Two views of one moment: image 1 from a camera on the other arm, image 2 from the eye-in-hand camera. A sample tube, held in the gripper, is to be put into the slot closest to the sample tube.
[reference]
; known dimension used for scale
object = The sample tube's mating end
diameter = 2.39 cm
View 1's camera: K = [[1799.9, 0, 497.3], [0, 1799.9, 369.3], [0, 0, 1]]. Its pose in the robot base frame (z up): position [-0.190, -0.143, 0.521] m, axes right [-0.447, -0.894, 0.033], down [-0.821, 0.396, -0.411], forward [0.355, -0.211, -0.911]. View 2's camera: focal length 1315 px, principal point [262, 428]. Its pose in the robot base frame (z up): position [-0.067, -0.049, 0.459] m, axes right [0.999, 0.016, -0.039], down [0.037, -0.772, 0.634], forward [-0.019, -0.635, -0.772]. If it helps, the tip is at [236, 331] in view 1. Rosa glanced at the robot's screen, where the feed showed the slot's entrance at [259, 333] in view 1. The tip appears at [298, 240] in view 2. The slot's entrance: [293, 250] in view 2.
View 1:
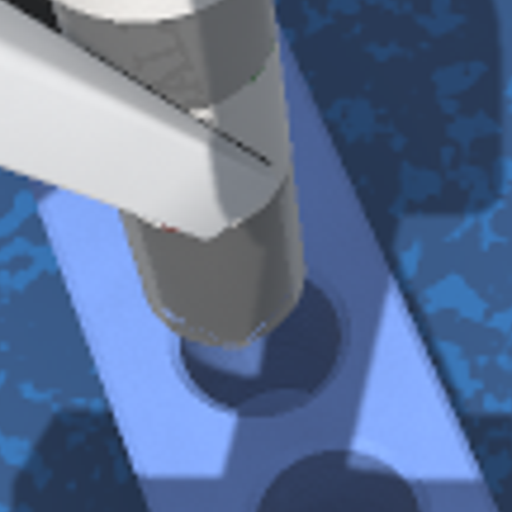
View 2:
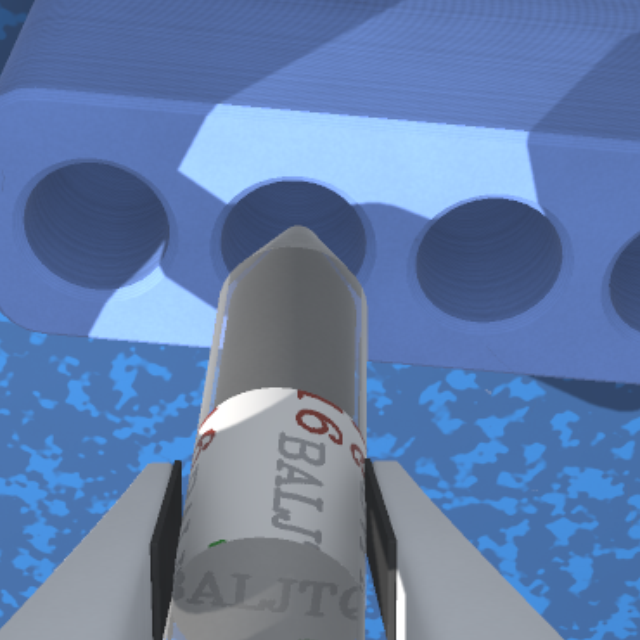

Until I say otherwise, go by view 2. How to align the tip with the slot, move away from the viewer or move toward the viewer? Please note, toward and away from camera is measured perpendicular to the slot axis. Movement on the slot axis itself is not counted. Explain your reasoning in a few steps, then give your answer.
View 2: tip at [298, 240], slot at [293, 250]
View 1: tip at [236, 331], slot at [259, 333]
Let g be the gap along the axis, d the offset away from view 2's camera, and s the offset to the right in view 2
s ≈ 0.9 mm
In view 2 it looks -1.7 mm out along the axis: 0.53 g + 0.85 d = -1.7
In view 1 it looks -3.4 mm across the axis (right is positive): 0.97 d - 0.23 s = -3.4
Solving: g = 2.1 mm, d = -3.3 mm
Answer: away
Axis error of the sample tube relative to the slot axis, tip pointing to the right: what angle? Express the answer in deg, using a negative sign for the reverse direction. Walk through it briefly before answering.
Tip at [298, 240]
50 mm back along its center line: [282, 423]
If it were straight, that would be at [292, 424]
The difference has a component of 9.6 px to the left
At about 6.99 px/mm, that's 9.6 / 6.99 = 1.4 mm
Its tail end leans asin(1.4 / 50) = 2° that way, so its tip points to the right
Answer: 2
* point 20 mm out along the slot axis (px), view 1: [247, 275]
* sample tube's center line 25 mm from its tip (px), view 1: [221, 261]
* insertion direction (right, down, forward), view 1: [-0.03, 0.41, 0.91]
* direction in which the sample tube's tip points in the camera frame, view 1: [-0.05, 0.39, 0.92]
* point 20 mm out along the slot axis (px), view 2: [290, 315]
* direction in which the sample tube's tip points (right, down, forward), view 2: [0.07, -0.63, 0.77]
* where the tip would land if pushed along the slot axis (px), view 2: [298, 234]
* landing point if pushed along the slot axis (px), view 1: [238, 336]
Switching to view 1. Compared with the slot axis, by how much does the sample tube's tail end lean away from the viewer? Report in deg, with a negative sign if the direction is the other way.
-2
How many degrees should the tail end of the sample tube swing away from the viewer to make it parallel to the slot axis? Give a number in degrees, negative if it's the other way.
2
